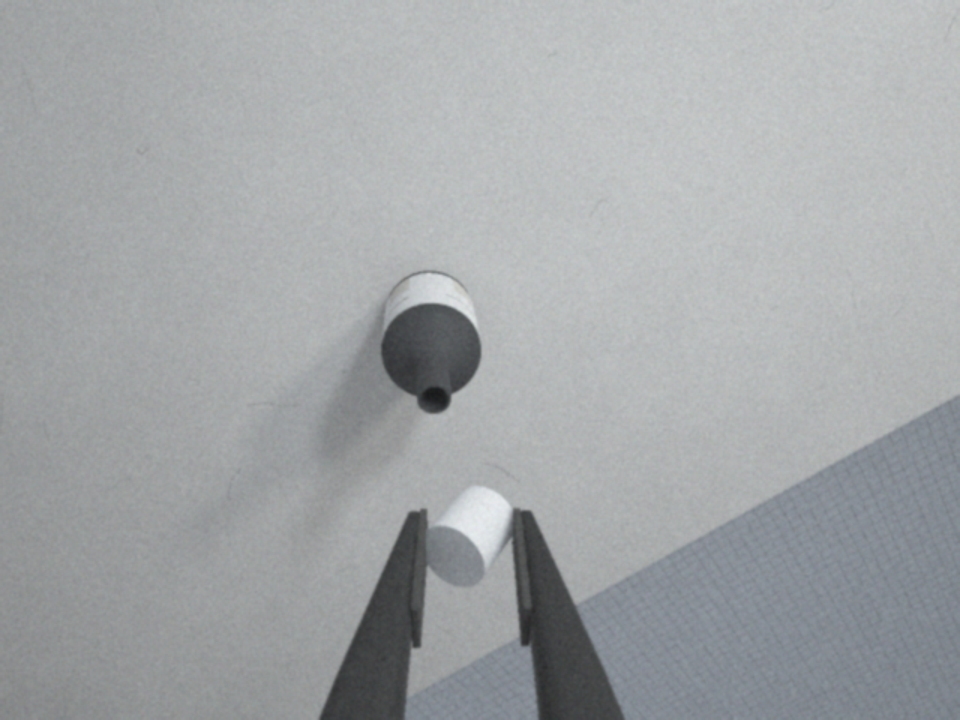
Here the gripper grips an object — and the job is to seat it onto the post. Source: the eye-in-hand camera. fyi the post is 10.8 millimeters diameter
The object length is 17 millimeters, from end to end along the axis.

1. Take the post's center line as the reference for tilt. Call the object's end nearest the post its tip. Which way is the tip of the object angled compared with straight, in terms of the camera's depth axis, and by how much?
Away from the camera, 4°
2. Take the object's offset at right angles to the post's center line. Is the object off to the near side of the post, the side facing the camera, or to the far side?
far
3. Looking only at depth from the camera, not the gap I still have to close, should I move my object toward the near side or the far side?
Toward the near side.
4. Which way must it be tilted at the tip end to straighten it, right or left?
left
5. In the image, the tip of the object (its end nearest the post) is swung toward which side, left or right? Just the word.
right
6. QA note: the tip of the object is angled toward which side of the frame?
Right
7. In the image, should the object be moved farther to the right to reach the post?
No
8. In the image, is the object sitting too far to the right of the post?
Yes
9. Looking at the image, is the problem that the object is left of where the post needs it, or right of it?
It's right of it.
